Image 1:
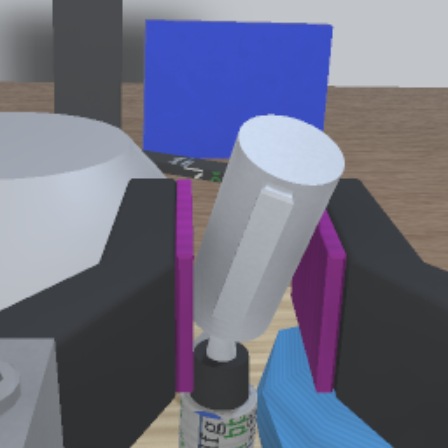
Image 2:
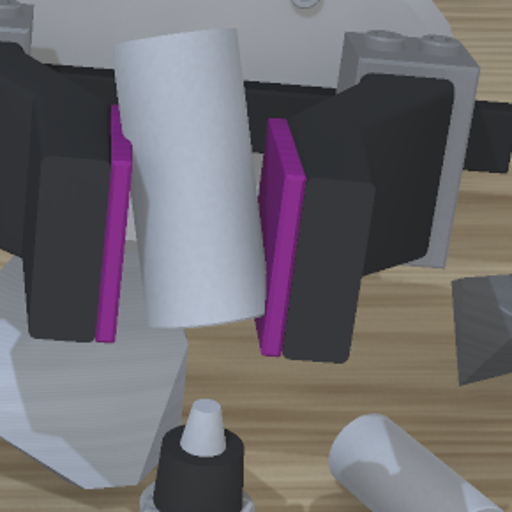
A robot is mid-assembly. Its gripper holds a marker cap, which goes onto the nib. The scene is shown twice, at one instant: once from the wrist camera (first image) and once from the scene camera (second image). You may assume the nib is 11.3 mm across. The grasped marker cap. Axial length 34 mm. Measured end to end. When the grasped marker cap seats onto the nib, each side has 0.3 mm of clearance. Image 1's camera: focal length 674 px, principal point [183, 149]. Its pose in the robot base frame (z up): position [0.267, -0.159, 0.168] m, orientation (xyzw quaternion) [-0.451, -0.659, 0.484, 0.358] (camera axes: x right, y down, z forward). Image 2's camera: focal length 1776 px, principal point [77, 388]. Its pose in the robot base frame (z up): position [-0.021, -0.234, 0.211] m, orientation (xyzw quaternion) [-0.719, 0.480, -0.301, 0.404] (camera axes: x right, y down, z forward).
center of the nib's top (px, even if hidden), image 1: [222, 325]
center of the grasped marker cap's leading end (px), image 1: [227, 305]
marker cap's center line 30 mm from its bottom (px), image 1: [282, 171]
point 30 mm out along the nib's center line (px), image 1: [231, 168]
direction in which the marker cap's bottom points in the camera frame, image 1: [-0.22, 0.77, 0.60]
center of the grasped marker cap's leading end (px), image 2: [209, 319]
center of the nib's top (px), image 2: [206, 405]
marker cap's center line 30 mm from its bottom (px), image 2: [178, 73]
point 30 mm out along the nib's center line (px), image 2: [228, 176]
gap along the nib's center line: 8.1 mm
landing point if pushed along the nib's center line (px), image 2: [204, 377]
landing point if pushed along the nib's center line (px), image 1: [225, 347]
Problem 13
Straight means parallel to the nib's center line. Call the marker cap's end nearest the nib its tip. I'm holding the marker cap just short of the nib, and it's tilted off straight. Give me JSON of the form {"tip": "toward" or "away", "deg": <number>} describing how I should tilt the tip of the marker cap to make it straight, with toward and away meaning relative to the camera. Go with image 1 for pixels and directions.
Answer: {"tip": "toward", "deg": 21}
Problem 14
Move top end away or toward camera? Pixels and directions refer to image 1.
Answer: away
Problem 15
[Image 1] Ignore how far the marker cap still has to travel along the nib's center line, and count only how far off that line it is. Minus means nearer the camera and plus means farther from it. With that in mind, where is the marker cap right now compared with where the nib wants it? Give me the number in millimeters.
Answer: -7.0 mm
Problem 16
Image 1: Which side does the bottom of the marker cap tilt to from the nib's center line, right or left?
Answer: left
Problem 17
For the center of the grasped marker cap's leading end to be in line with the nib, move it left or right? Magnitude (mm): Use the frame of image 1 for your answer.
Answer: left, 0.7 mm
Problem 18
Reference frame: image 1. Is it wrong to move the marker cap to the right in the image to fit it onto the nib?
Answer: Yes
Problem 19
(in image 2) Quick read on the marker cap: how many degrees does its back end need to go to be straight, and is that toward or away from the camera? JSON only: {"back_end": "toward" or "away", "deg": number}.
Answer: {"back_end": "toward", "deg": 21}
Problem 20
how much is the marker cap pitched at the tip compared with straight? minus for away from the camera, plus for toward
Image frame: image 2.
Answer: +21°
